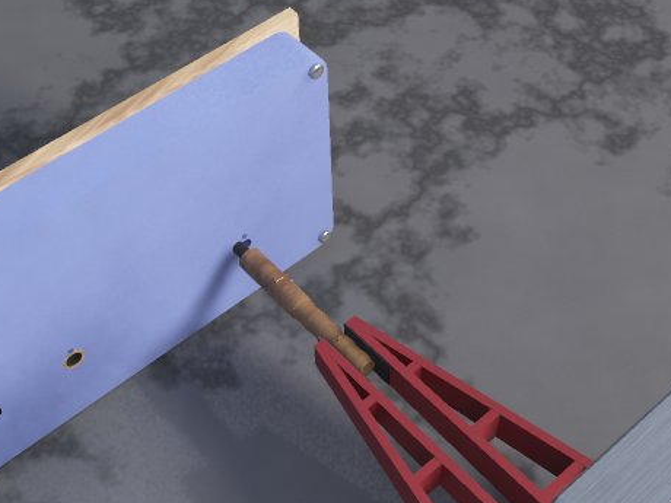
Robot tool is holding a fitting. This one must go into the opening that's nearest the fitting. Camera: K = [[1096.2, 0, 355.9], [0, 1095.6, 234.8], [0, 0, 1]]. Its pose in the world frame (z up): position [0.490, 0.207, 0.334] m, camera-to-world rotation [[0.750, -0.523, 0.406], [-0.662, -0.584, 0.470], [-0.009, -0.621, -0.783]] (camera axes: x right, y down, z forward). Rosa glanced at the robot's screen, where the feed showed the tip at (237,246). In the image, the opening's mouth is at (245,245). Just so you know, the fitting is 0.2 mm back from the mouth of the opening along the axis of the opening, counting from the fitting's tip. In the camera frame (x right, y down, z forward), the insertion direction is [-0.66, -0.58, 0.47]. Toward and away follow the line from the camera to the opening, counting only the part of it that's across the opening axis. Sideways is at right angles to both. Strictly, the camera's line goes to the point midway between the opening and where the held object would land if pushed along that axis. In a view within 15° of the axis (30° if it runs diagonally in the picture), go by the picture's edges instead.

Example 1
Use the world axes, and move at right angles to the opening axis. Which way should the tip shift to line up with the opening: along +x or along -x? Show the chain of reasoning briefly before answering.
Move down in the image ≈ -2.4 mm, along [-0.93, 0.00, -0.38]
Move farther from the camera ≈ 3.7 mm, along [0.38, 0.00, -0.93]
x: -2.4 × -0.93 + 3.7 × 0.38 = 3.6 mm
So: +x
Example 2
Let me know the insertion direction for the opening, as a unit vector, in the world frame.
[0.00, 1.00, 0.00]
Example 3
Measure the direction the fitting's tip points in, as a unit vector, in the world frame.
[0.00, 1.00, 0.00]
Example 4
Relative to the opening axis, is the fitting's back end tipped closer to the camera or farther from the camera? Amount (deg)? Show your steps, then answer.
If it were straight, the fitting would be seen about 58° from end-on
It's seen about 58° from end-on
Its back end leans 58 - 58 = 0°
So: 0°
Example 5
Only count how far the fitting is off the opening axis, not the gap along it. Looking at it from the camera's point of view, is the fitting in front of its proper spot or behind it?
front
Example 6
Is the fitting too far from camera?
No
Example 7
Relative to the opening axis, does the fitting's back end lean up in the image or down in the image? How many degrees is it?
0°
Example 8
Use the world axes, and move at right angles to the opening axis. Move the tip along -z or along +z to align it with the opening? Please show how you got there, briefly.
Move down in the image ≈ -2.4 mm, along [-0.93, 0.00, -0.38]
Move farther from the camera ≈ 3.7 mm, along [0.38, 0.00, -0.93]
z: -2.4 × -0.38 + 3.7 × -0.93 = -2.5 mm
So: -z
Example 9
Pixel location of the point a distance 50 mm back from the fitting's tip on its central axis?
(324,330)
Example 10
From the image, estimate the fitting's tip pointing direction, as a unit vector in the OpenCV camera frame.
[-0.66, -0.58, 0.47]
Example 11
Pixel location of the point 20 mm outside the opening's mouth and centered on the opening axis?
(279,277)
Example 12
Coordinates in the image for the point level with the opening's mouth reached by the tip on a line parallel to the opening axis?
(237,246)
